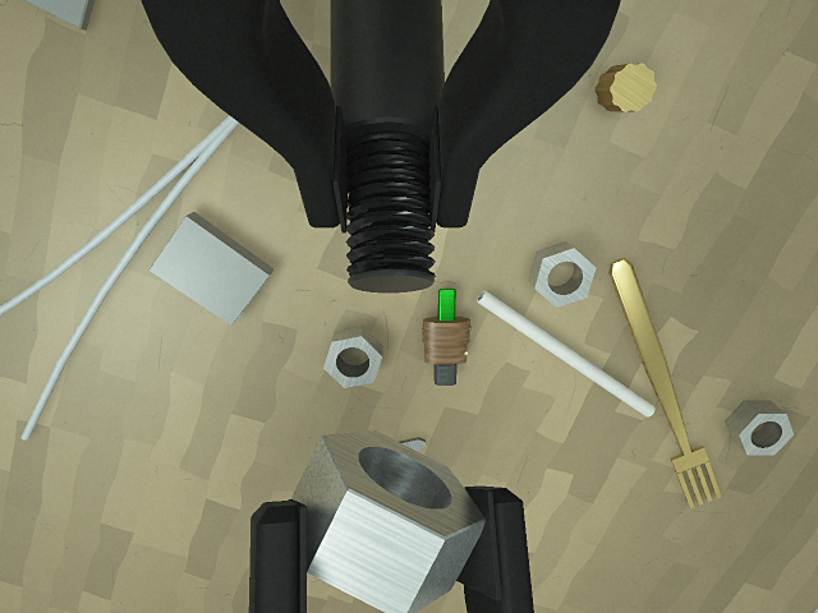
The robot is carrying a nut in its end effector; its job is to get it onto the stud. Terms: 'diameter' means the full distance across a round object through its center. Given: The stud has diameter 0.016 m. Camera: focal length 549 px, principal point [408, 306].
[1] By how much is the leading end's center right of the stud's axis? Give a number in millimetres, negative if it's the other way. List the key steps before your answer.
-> Leading end at [405, 475], stud at [391, 284]
Gap along the axis ≈ 32.0 mm
Pushed straight on, it lands at [401, 279]
Its miss has a component of 9.7 px right
Scale that way ≈ 5.79 px/mm
Offset = 9.7 / 5.79 = 1.7 mm
Final answer: 1.7

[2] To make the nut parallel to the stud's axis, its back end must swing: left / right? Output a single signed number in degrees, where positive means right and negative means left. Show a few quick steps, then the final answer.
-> Leading end at [405, 475]
10 mm back along its center line: [378, 529]
If it were straight, that would be at [406, 542]
The difference has a component of 28.5 px left
At about 6.33 px/mm, that's 28.5 / 6.33 = 4.5 mm
Its back end leans asin(4.5 / 10) = 27° that way, so its leading end points right
Final answer: 27

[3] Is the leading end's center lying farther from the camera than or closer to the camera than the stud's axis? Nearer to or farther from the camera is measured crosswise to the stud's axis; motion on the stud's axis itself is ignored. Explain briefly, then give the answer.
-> Leading end at [405, 475], stud at [391, 284]
Gap along the axis ≈ 32.0 mm
Pushed straight on, it lands at [401, 279]
Its miss has a component of 5.6 px closer to the camera
Scale that way ≈ 1.27 px/mm
Offset = 5.6 / 1.27 = 4.4 mm
Final answer: closer

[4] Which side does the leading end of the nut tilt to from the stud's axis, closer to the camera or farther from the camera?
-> closer

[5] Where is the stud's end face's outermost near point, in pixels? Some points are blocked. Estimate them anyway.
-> [390, 275]

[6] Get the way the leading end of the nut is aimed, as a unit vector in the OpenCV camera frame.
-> [0.43, -0.89, -0.12]
